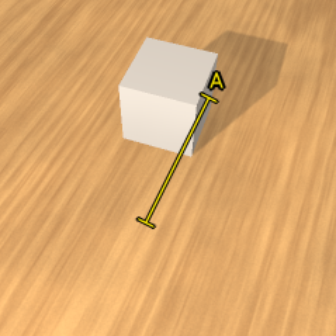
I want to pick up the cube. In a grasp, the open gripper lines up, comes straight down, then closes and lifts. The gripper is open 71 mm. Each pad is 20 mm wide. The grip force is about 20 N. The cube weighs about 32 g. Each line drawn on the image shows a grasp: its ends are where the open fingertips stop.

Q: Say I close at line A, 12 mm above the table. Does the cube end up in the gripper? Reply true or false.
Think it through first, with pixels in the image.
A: Open fingertips: (145, 222) and (208, 97)
Way in: a finger hits the cube at (193, 54).
Answer: false
